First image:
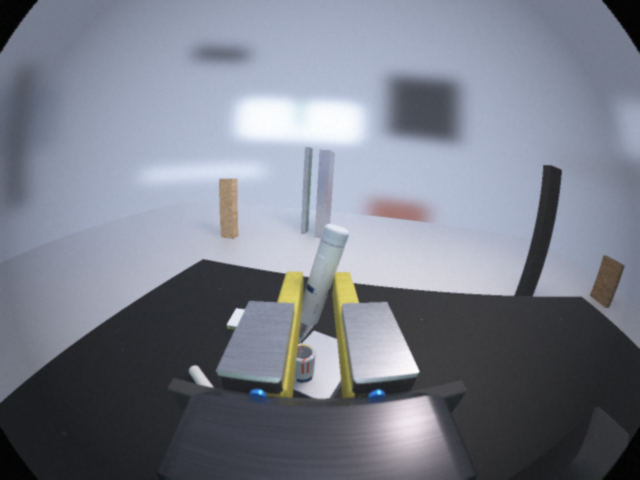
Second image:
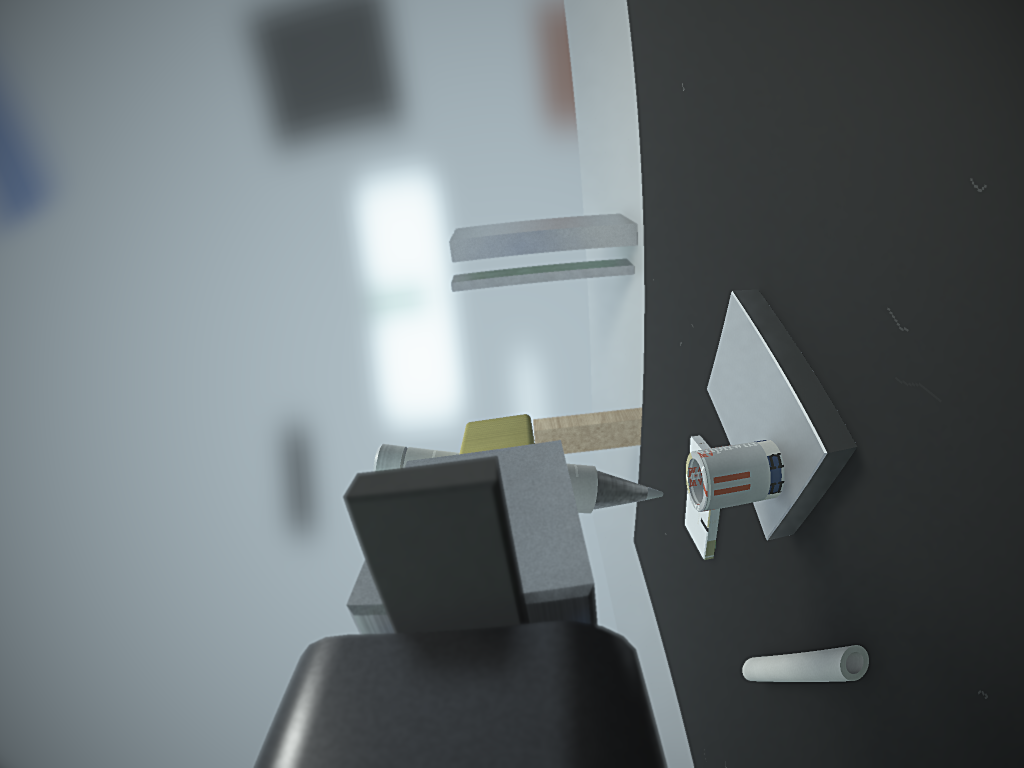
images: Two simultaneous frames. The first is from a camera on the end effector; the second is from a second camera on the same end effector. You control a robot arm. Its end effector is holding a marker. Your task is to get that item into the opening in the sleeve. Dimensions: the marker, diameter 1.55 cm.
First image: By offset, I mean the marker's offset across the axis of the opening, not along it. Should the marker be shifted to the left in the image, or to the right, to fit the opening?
It should be shifted to the right.
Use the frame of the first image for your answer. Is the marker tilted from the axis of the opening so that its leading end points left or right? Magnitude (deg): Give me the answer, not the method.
Left, 13°
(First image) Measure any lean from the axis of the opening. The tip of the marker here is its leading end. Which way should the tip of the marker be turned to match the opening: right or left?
Right
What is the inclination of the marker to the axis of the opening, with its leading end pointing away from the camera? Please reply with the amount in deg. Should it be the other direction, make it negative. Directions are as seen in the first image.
1
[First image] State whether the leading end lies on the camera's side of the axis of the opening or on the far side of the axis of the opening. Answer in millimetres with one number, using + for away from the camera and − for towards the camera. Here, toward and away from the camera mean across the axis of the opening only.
-0.8
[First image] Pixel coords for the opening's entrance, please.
[302, 351]
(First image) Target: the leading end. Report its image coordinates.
[299, 341]
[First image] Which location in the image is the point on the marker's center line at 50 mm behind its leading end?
[317, 288]
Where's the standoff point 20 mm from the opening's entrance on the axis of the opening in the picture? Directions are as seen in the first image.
[302, 333]
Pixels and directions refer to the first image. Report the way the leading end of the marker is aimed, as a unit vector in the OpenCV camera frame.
[-0.28, 0.91, 0.29]
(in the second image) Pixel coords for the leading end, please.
[662, 494]
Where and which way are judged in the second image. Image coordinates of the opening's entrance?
[695, 481]
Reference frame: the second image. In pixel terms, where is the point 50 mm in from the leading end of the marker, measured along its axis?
[512, 482]
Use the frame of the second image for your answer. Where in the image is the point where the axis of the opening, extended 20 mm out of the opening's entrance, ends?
[638, 490]
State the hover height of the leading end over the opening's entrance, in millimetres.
12.0 mm
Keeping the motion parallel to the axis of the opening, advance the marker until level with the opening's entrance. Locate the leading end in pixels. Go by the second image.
[695, 489]
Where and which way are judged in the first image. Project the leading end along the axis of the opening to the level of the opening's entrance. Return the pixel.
[299, 352]
